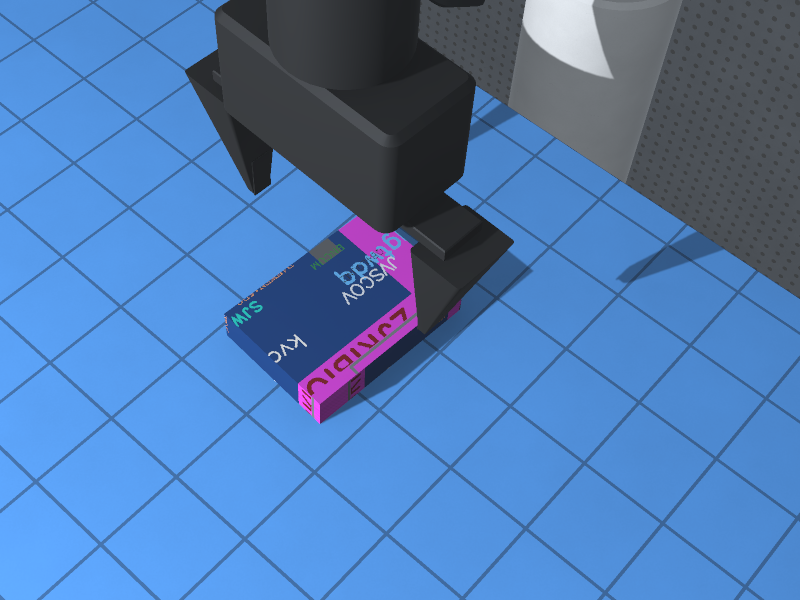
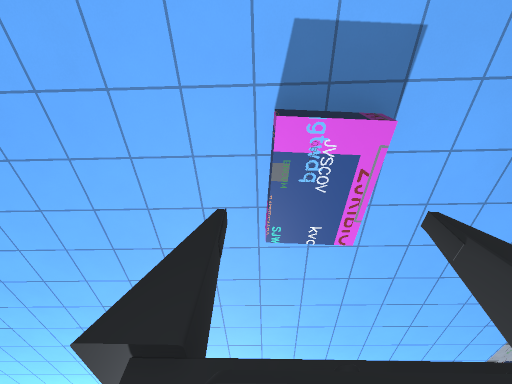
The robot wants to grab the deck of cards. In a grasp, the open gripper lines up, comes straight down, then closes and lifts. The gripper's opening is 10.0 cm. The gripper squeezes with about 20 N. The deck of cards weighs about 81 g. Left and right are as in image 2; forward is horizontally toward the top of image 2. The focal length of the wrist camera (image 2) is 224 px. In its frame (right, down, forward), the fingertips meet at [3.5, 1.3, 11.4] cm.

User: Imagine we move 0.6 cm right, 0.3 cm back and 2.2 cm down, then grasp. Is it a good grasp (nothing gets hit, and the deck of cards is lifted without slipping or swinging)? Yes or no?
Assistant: No

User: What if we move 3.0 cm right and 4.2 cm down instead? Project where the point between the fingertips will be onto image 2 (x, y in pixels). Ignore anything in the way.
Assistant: [353, 178]
